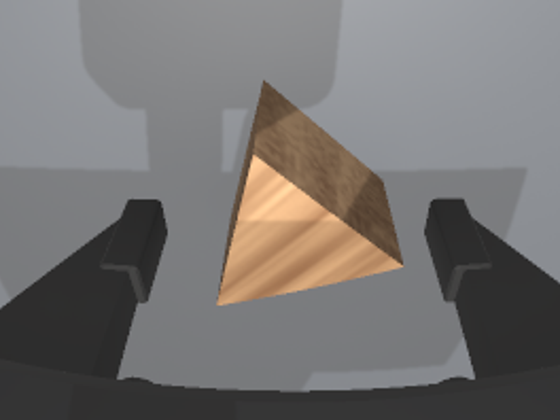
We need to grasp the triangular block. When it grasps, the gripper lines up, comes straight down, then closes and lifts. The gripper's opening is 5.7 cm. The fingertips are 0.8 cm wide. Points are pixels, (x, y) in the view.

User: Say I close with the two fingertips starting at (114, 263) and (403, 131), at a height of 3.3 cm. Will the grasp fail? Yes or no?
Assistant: Yes
